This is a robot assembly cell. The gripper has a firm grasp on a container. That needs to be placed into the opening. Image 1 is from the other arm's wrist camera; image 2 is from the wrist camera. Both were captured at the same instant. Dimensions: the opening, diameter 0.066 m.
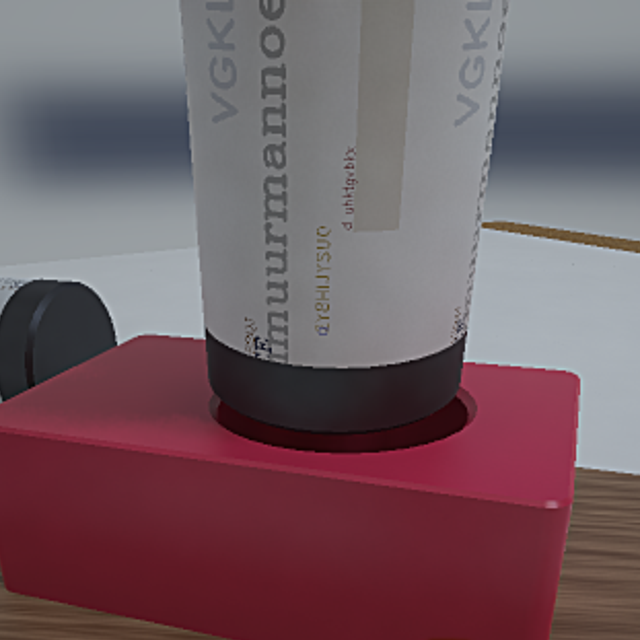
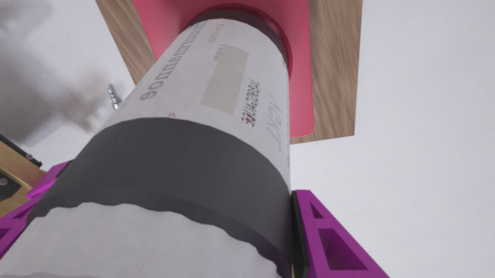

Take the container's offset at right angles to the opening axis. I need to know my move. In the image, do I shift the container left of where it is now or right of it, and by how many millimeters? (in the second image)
Right of it, 1.5 mm
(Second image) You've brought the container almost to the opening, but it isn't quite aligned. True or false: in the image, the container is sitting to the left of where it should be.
True
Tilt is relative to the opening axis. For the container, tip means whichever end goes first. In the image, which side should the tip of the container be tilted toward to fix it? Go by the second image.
Left
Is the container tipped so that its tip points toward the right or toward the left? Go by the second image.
Its tip points toward the right.
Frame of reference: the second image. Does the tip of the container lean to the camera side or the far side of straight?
It leans to the camera side, by 5°.
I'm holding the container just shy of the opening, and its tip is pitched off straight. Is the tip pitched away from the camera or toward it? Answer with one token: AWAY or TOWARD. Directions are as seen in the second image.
TOWARD
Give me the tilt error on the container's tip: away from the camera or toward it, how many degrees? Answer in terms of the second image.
Toward the camera, 5°
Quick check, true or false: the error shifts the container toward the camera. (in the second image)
True
